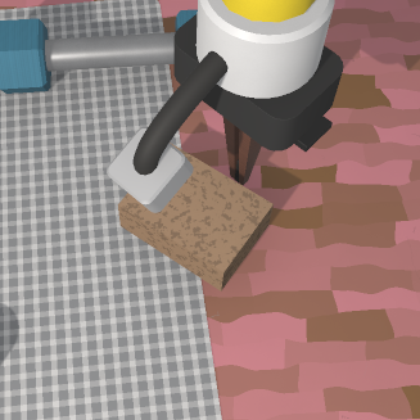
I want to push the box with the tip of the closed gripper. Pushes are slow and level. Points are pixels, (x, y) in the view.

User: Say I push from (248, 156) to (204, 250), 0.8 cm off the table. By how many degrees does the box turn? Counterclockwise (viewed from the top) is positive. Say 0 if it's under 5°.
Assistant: -39
